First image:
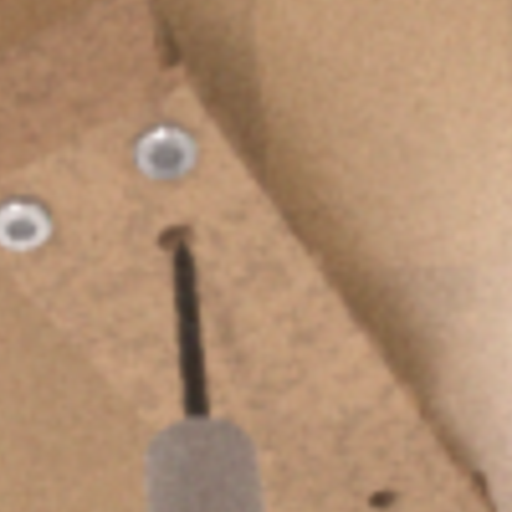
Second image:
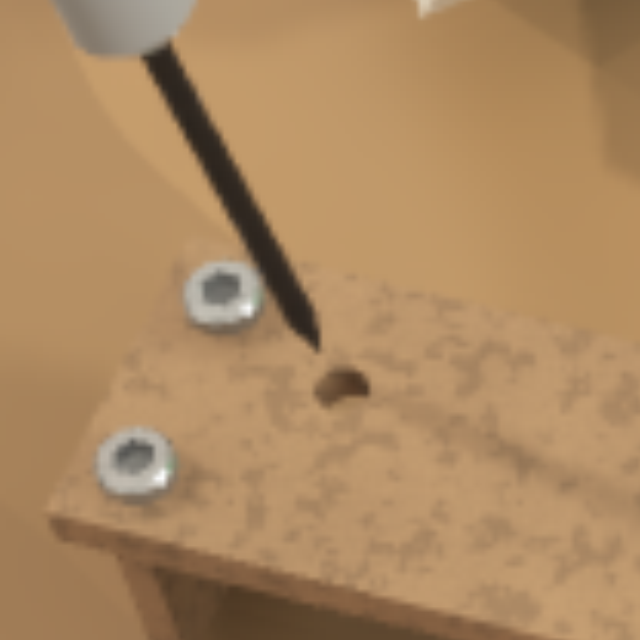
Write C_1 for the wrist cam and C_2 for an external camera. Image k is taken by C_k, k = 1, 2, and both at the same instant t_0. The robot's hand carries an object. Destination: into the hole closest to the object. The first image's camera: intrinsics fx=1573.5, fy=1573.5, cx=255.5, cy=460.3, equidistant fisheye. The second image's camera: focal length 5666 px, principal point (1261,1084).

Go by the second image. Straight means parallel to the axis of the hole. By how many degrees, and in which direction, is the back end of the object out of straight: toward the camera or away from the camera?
10°, away from the camera
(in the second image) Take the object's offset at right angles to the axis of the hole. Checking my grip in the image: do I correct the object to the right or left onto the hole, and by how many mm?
Right, 0.7 mm
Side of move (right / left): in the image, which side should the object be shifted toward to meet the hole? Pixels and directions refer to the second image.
Right
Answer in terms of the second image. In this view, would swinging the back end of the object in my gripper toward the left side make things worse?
Yes
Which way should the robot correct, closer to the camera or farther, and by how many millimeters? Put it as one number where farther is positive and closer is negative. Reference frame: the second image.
-2.1 mm
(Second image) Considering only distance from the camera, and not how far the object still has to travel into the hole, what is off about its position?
It is too far from the camera
